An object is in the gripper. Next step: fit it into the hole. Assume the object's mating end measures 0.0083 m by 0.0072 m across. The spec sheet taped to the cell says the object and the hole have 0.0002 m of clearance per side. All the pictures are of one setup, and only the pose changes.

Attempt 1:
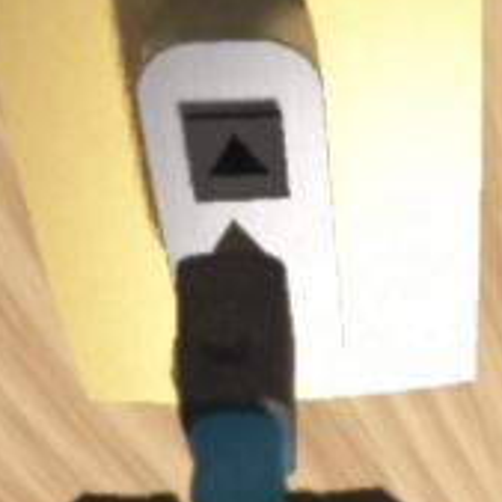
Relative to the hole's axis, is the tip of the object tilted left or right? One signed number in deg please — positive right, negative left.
0
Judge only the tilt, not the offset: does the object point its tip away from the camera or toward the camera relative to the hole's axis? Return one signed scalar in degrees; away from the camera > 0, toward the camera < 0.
0
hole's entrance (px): [237, 161]
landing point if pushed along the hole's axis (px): [237, 161]

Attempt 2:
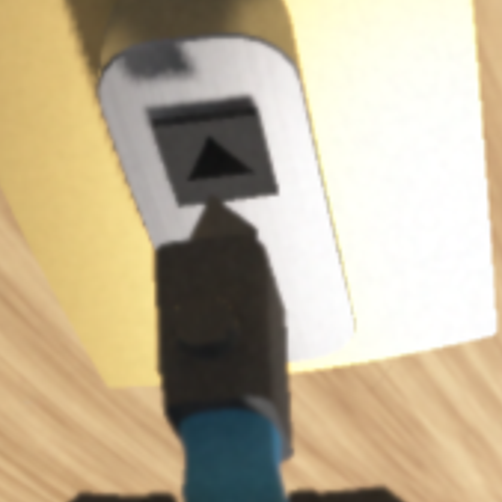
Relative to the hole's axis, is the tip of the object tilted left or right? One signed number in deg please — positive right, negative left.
0
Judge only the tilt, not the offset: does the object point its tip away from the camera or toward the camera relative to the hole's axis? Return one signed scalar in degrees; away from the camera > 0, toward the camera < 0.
0
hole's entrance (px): [216, 163]
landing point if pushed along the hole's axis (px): [216, 163]

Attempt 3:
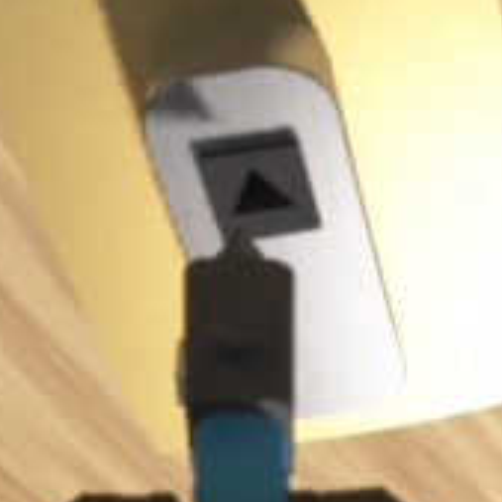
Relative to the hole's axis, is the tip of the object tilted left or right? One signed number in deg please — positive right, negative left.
0
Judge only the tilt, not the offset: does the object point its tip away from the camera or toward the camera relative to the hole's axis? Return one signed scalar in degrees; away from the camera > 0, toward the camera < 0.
0
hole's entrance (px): [260, 196]
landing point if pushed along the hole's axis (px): [240, 204]

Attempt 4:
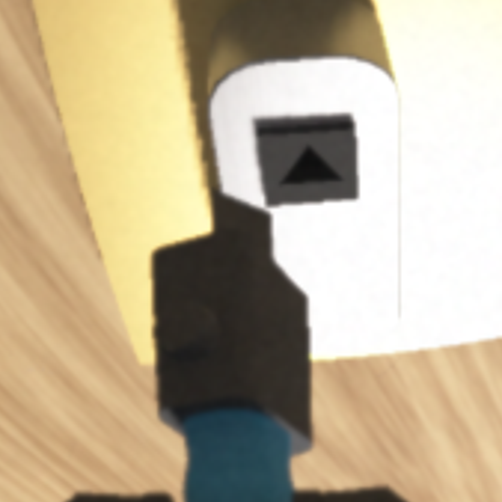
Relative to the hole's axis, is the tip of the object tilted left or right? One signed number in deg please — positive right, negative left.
0
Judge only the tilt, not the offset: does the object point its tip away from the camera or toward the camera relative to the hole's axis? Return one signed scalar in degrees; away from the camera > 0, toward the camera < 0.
0
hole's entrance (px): [310, 170]
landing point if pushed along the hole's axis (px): [230, 124]

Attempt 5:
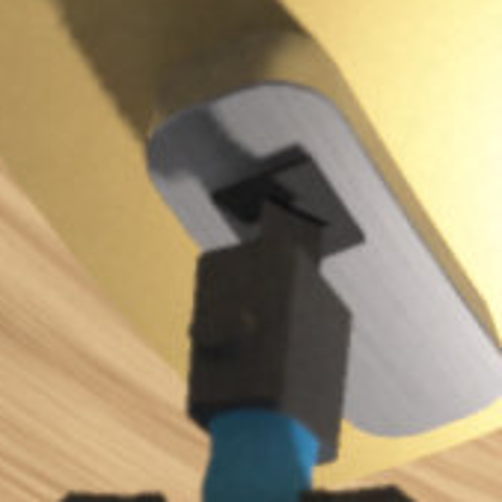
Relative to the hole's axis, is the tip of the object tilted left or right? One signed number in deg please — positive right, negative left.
5
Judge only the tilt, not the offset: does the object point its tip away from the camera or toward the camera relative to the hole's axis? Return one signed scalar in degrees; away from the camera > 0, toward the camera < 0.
-8
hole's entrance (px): [289, 223]
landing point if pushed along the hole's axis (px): [281, 213]

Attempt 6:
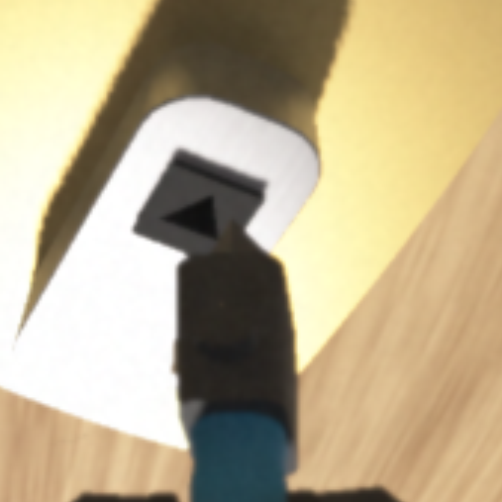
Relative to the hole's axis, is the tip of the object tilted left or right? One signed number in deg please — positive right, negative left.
0
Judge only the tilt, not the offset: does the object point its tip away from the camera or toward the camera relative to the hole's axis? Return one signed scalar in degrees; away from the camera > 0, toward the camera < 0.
0
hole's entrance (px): [196, 218]
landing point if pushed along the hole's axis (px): [237, 183]
